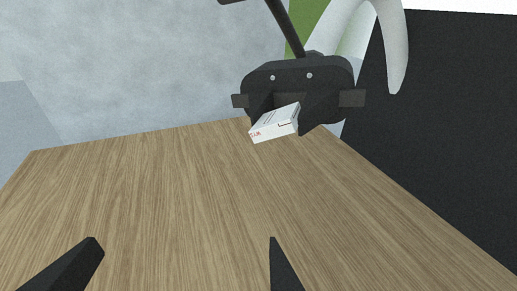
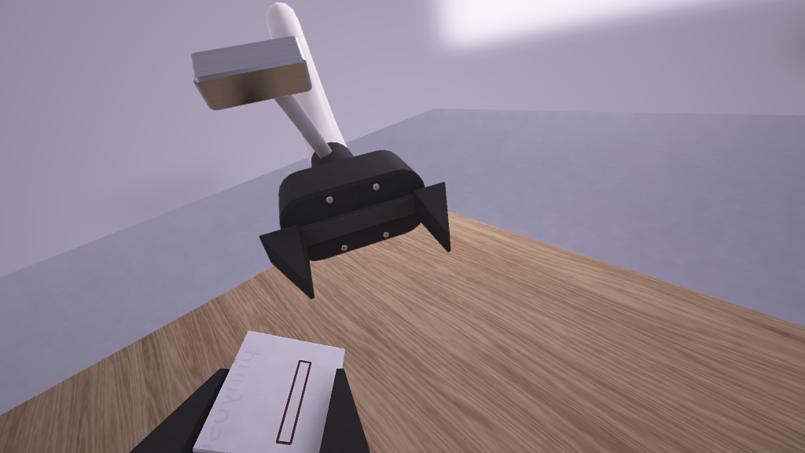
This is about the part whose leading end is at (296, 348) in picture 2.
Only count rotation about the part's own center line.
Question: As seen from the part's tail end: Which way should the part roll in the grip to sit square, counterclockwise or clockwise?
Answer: counterclockwise

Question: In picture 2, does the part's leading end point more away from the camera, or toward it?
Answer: away
